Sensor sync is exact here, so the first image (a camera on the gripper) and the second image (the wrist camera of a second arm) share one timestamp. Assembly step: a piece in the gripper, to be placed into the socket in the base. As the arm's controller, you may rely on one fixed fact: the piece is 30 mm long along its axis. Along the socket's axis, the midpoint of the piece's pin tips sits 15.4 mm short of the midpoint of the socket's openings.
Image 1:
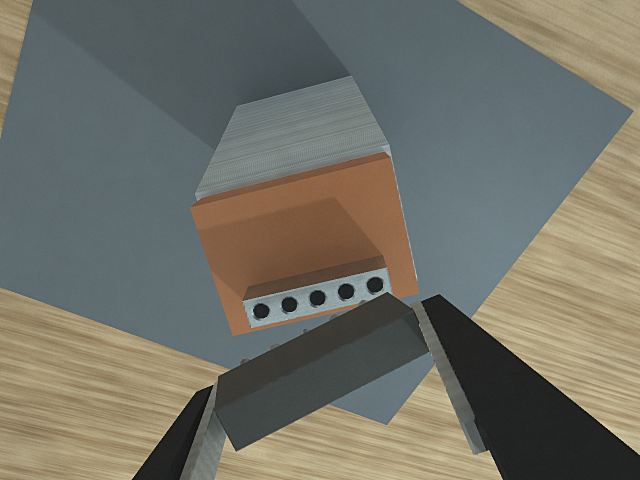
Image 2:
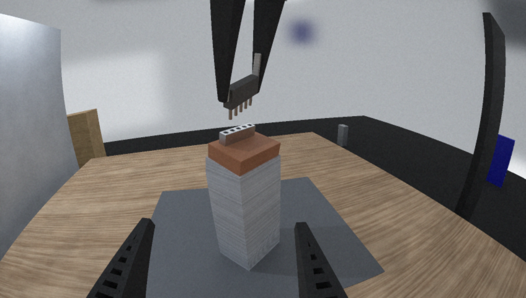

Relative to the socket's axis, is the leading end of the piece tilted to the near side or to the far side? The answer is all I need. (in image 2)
Far side
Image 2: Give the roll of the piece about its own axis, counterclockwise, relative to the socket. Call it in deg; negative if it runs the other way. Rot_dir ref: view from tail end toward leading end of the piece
10
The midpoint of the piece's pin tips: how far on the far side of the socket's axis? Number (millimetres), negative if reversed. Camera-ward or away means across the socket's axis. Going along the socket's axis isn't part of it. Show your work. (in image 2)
Image 2: leading end at [240, 111], socket at [238, 128]
Image 1: leading end at [305, 335], socket at [317, 299]
Let g be the gap along the axis, d the offset away from image 2's camera, and s the offset to the right in image 2
s ≈ 0.5 mm
In image 2 it looks 15.8 mm out along the axis: 0.93 g + 0.37 d = 15.8
In image 1 it looks 8.9 mm out along the axis: 0.39 g + 0.79 d - 0.48 s = 8.9
Solving: g = 15.4 mm, d = 4.0 mm
Answer: 4.0
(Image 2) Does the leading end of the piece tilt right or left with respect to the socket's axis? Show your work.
Leading end at [240, 111]
30 mm back along its center line: [242, 81]
If it were straight, that would be at [243, 79]
The difference has a component of 1.1 px left
At about 1.15 px/mm, that's 1.1 / 1.15 = 1.0 mm
Its tail end leans asin(1.0 / 30) = 2° that way, so its leading end points right
Answer: Right
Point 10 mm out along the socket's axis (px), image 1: [316, 314]
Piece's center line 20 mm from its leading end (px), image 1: [317, 362]
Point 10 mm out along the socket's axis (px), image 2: [239, 118]
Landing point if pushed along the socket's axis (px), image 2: [239, 126]
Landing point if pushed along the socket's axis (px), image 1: [307, 309]
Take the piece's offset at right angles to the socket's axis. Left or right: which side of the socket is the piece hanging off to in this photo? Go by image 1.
left
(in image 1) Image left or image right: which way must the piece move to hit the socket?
Image right
